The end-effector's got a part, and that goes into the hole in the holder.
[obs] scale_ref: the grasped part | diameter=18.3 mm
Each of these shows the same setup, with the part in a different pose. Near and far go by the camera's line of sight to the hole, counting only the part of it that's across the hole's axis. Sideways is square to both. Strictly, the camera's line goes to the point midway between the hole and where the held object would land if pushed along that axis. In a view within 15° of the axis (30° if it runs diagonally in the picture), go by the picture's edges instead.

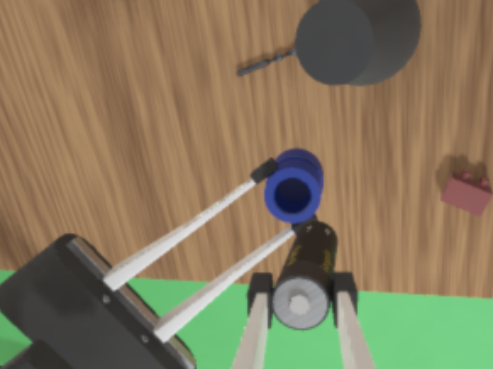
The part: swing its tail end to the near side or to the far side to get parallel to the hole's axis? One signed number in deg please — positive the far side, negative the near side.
3

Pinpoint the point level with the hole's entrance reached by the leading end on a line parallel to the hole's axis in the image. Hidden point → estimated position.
(318, 197)

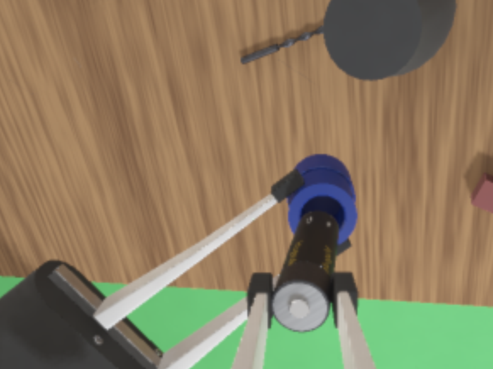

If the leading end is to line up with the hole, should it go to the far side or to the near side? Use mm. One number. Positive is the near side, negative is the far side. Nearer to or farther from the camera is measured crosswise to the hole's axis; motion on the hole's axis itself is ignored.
-2

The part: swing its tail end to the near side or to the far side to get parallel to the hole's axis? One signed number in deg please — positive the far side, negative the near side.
1

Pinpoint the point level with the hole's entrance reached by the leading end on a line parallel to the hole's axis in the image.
(317, 213)

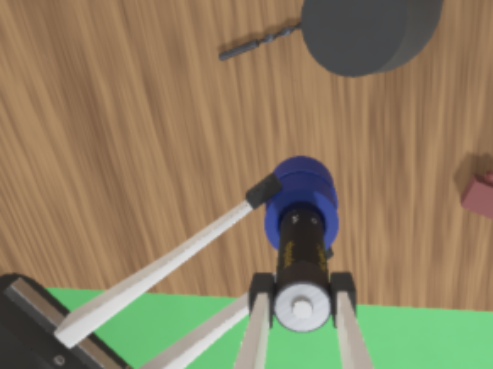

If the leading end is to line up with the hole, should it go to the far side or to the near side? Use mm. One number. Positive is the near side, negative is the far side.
0

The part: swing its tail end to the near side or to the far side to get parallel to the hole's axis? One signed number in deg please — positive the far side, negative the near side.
0

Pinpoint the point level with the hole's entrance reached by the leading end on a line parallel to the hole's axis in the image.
(301, 225)

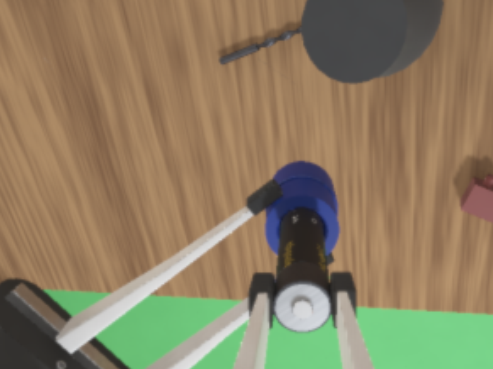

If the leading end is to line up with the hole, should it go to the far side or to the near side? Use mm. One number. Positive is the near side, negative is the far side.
-3

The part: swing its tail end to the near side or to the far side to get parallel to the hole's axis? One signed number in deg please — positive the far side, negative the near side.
0

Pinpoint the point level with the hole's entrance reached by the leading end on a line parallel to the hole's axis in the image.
(301, 225)

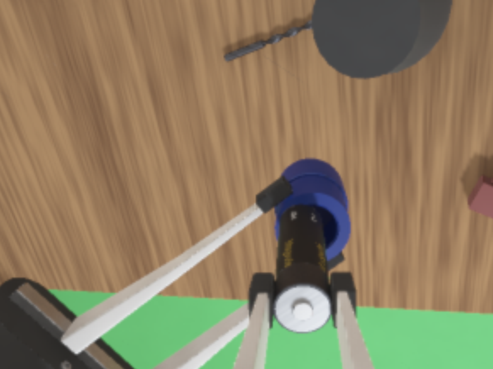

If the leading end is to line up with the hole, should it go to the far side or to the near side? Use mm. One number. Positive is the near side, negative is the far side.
-3

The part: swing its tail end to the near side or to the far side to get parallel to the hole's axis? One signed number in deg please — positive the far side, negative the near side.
-3

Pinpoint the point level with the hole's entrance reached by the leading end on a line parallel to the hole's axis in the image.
(300, 223)

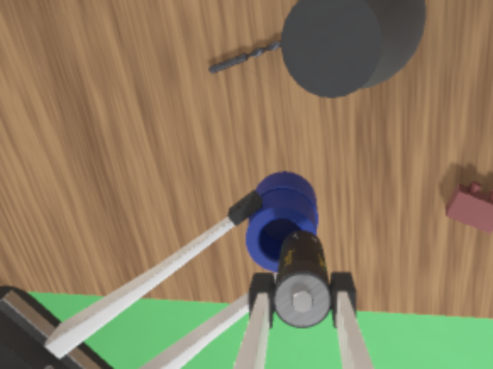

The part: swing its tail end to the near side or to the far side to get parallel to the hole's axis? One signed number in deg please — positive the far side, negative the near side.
11

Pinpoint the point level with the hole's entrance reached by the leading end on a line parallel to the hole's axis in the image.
(302, 241)

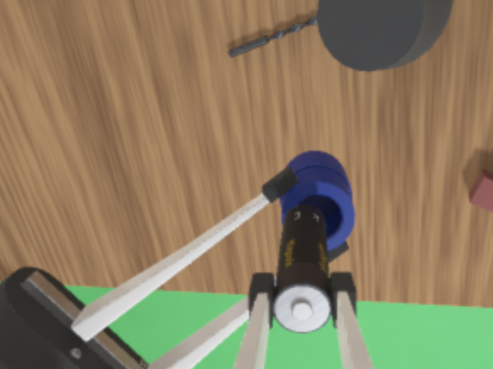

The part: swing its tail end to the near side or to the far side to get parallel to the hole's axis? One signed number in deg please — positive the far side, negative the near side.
-2

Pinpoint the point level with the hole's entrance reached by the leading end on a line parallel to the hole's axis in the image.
(304, 218)

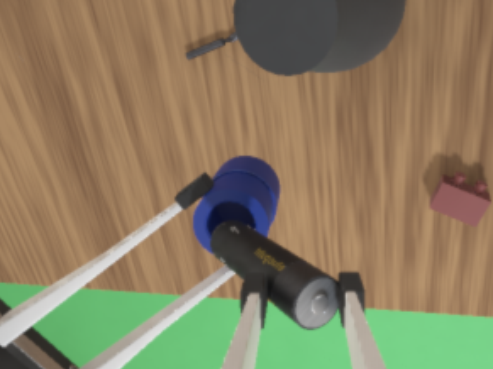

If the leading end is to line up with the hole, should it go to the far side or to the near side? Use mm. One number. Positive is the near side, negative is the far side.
2

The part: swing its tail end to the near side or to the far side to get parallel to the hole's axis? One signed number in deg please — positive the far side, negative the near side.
18

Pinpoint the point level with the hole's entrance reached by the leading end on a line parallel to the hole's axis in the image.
(234, 232)
